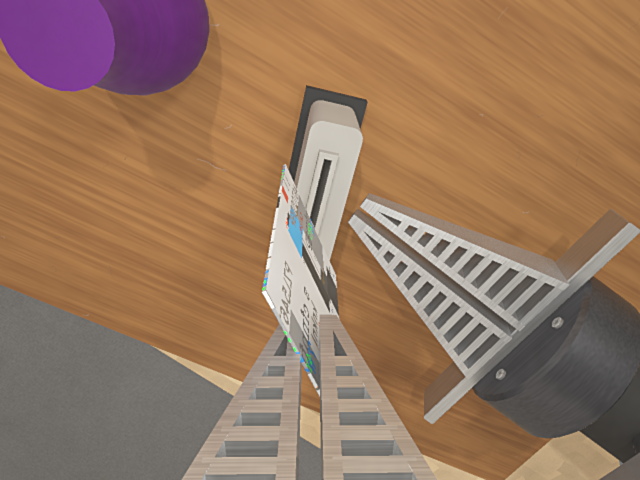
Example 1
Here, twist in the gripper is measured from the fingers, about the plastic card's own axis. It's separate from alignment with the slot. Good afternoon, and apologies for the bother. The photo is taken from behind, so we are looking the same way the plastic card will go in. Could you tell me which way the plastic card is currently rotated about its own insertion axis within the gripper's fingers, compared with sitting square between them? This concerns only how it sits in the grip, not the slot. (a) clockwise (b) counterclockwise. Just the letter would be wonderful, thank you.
b

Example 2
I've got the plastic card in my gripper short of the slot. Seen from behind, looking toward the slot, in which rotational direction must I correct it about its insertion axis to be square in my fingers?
Clockwise

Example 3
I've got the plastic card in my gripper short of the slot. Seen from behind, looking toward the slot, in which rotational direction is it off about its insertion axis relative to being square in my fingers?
Counter-clockwise

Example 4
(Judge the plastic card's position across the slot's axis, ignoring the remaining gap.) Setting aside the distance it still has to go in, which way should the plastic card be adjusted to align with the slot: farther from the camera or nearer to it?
Farther

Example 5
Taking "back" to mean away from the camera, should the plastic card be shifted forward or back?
back

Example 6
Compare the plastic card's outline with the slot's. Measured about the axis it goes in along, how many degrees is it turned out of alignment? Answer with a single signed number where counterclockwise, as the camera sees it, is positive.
+35 degrees
